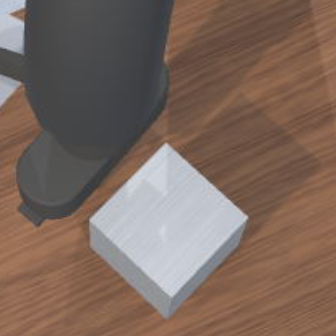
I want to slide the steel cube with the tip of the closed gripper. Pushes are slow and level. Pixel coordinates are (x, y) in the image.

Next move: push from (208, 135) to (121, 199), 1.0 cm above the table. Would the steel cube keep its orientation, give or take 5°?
No.
